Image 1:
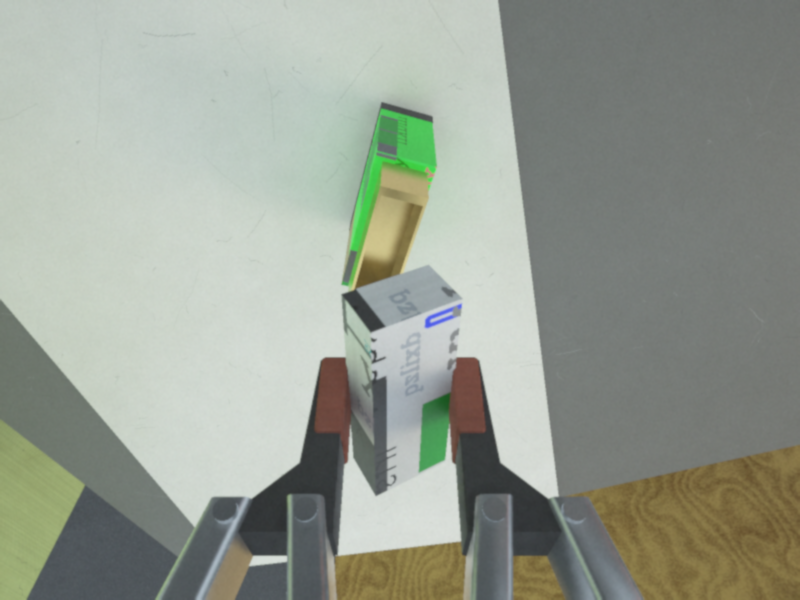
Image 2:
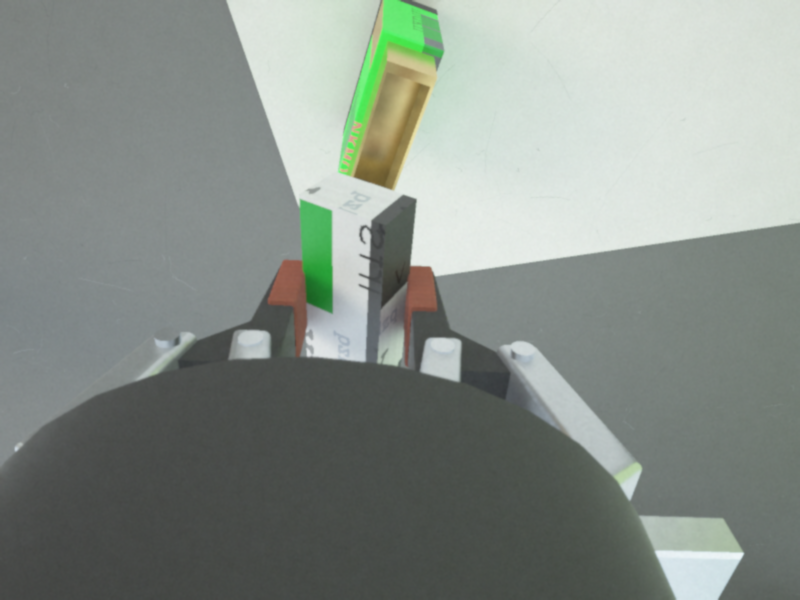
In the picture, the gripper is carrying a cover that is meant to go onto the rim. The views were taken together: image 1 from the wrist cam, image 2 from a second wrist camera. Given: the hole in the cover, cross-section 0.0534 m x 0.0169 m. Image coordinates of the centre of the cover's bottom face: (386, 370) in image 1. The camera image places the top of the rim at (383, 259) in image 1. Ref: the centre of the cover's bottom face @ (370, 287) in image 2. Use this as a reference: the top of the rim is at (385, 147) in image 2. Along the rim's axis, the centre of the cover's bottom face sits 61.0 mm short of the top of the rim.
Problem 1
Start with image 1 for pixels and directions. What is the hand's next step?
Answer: Swing the cover's back end 30 degrees left, pivoting on its leading end. Twist it 16 degrees clockwise, as seen from its back end. Move the cover 2.2 mm left and 8.2 mm to the far side. Then guide it straight on.
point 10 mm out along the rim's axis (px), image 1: (382, 276)
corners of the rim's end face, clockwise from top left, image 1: (380, 185), (428, 198), (386, 320), (345, 311)
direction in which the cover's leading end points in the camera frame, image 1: [-0.49, -0.57, 0.66]
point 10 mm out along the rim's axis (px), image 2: (385, 162)
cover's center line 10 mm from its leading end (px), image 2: (348, 309)
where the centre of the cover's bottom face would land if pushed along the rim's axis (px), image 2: (376, 169)
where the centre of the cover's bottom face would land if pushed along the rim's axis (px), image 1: (391, 238)
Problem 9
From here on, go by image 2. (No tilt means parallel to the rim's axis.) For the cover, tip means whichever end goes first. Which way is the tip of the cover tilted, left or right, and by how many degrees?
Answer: Right, 30 degrees
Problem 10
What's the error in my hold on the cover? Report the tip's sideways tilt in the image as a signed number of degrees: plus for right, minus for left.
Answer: 30°
